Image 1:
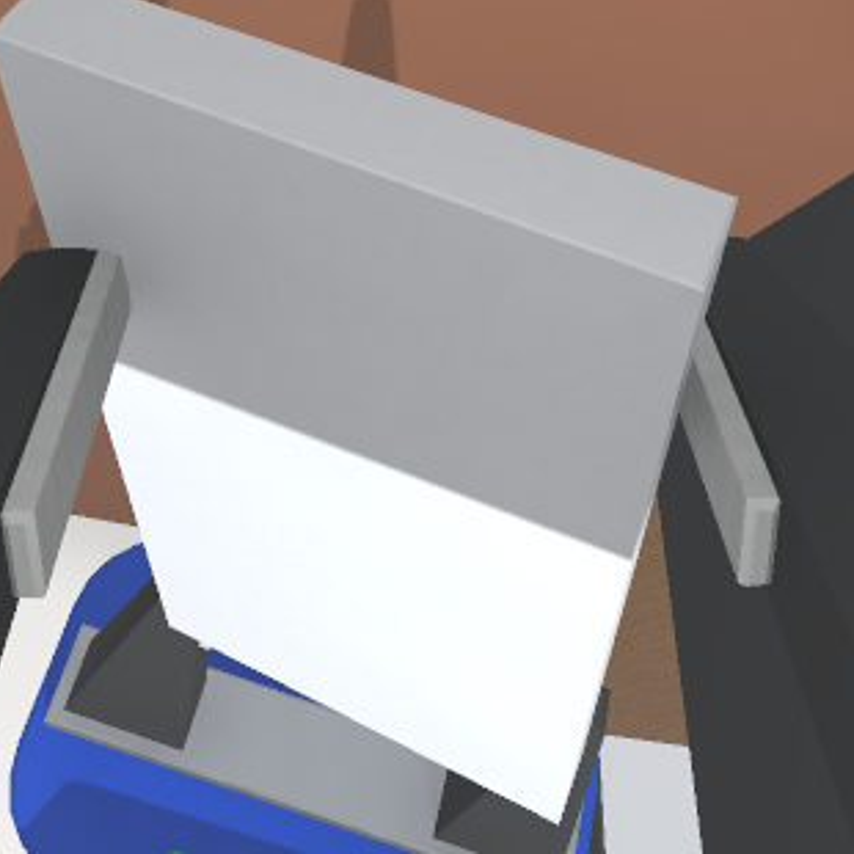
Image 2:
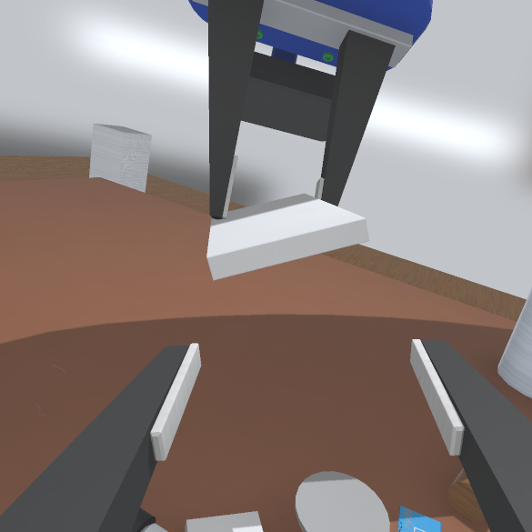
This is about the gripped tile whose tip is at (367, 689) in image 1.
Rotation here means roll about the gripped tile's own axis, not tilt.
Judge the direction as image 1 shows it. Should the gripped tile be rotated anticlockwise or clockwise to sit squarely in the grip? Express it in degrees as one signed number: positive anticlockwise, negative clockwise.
26
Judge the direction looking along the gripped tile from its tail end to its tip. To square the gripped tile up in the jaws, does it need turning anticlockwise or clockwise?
anticlockwise
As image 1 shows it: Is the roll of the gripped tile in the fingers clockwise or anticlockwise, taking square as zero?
clockwise
